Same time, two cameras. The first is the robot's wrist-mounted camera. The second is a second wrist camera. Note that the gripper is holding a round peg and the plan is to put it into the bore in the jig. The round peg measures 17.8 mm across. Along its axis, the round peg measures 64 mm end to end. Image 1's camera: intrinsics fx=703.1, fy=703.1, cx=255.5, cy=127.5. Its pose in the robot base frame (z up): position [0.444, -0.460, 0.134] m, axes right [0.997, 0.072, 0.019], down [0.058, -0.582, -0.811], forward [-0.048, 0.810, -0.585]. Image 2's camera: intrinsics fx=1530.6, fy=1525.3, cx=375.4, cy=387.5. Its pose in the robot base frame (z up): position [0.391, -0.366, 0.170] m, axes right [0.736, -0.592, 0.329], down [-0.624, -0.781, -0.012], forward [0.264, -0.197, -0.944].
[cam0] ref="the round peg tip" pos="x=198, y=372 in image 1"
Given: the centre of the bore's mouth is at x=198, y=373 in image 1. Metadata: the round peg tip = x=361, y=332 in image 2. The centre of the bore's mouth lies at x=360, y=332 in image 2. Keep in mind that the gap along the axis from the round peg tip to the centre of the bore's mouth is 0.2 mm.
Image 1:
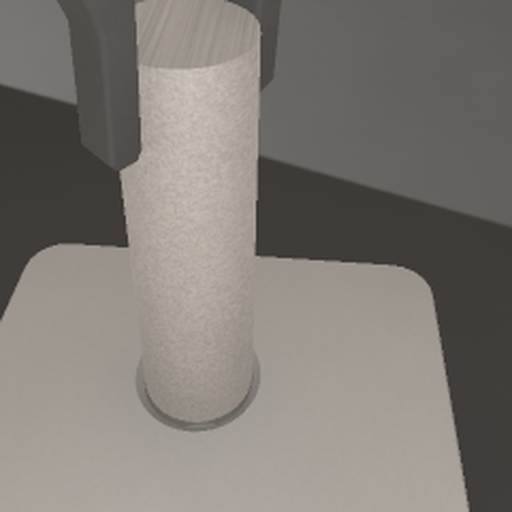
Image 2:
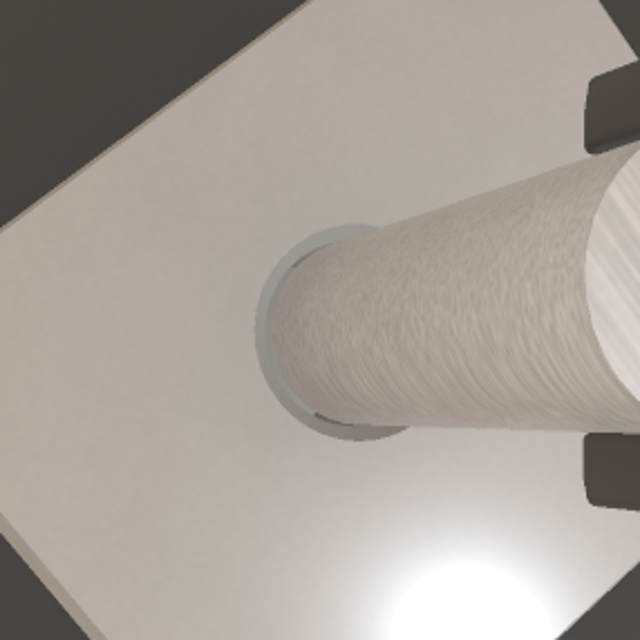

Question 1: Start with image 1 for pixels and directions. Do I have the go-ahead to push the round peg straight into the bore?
Yes. It's lined up and straight, so slide it straight in.
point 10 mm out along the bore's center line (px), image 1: x=196, y=335
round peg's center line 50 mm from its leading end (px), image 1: x=187, y=130
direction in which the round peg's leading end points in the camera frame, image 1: [-0.02, 0.81, 0.58]
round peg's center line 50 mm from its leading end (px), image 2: x=607, y=296
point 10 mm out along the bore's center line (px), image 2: x=395, y=327
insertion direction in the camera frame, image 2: [-0.33, 0.01, 0.94]
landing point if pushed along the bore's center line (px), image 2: x=361, y=332
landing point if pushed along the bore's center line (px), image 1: x=198, y=373
